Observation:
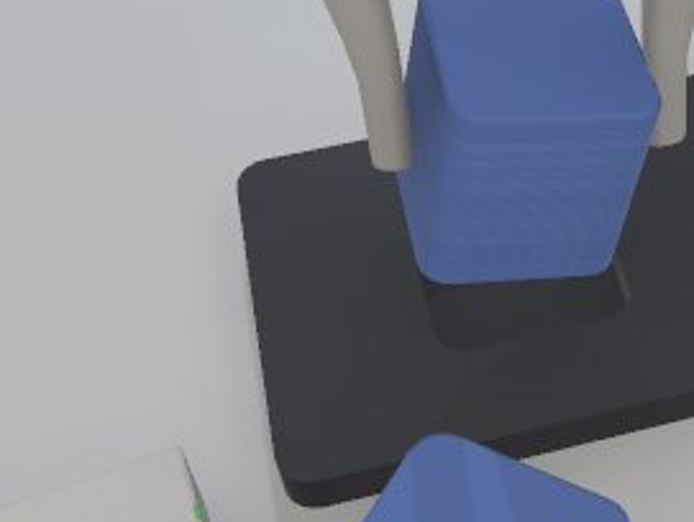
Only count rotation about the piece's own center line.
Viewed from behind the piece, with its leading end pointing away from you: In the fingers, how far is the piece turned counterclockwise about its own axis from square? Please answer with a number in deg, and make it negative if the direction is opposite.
8
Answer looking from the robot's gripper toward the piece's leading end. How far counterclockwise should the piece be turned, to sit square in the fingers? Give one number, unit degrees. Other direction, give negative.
-8
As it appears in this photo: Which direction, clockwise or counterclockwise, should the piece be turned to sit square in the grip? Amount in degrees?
clockwise, 8 deg
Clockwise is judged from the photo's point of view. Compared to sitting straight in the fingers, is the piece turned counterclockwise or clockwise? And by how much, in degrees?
counterclockwise, 8 deg
